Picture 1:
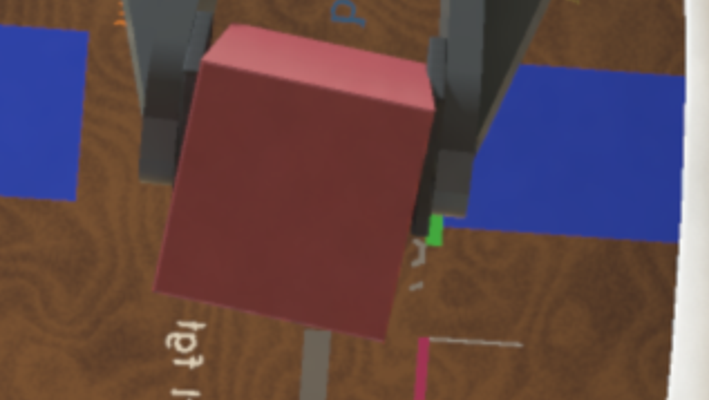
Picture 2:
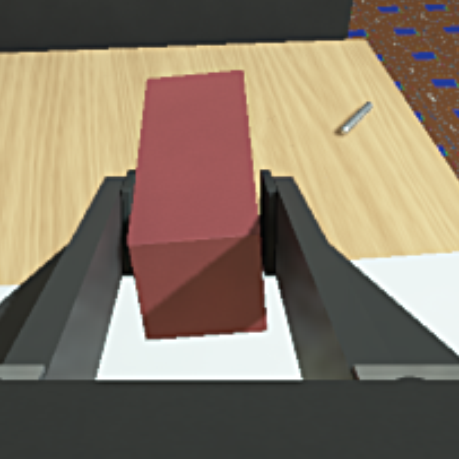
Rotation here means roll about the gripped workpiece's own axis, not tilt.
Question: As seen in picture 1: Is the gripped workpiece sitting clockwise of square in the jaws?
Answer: Yes
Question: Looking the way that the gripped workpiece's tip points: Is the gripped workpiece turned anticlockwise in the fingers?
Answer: Yes
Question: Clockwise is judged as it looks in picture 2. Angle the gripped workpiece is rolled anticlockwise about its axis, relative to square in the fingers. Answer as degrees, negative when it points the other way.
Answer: 6
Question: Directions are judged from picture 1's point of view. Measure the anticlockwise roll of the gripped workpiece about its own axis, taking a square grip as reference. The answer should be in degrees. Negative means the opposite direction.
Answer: -6
